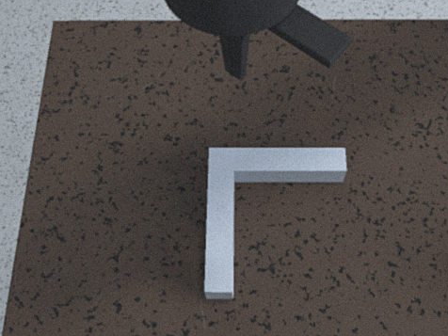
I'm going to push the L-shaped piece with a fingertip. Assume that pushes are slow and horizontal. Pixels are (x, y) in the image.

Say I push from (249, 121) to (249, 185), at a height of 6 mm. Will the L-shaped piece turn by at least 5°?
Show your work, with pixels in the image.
In the image, it goes mostly down.
The center of mass is at (251, 196).
The push's line passes through the center of mass.
Pushing down, through the center of mass, slides it with almost no turn.
Answer: No
